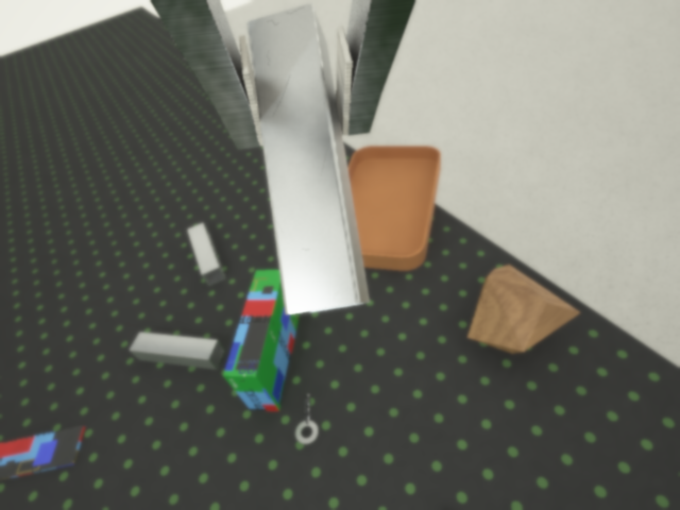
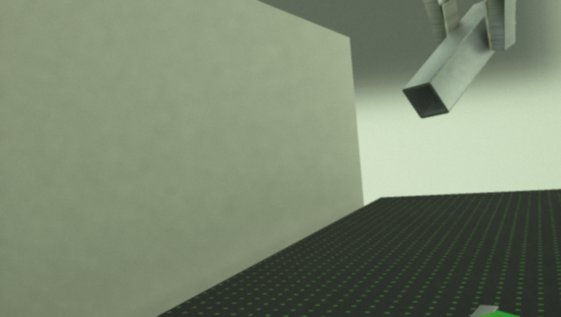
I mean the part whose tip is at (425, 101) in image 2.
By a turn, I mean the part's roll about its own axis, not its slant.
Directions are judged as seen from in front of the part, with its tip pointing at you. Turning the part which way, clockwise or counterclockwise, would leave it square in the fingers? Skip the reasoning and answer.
clockwise
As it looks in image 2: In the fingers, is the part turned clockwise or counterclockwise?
counterclockwise
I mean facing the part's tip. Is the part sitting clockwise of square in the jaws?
no
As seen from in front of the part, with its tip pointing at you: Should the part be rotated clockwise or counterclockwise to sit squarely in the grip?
clockwise
